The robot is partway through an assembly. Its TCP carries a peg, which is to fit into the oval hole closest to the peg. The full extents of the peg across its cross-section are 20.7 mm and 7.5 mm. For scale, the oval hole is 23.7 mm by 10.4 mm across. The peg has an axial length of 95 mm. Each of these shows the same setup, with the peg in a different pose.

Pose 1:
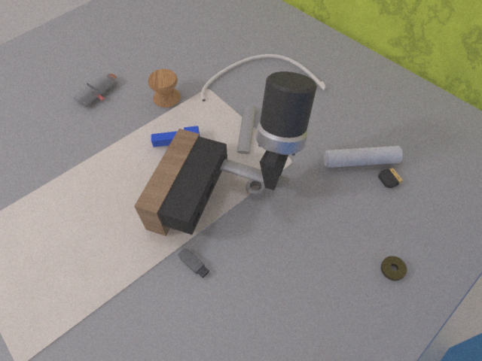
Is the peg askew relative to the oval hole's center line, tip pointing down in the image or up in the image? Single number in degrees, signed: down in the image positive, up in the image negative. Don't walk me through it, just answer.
-1.3

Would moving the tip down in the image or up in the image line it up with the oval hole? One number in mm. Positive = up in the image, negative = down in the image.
0.9

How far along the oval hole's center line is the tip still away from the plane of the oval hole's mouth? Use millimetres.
0.3 mm

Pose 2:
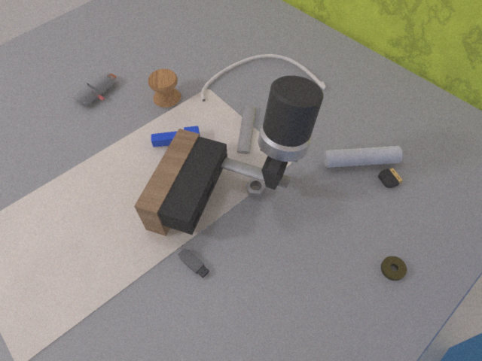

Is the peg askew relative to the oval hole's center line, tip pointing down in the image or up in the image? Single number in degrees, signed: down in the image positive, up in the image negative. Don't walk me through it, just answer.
-1.3

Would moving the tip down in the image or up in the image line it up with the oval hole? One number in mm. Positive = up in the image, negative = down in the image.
-1.7

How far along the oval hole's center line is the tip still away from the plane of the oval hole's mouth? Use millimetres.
0.6 mm
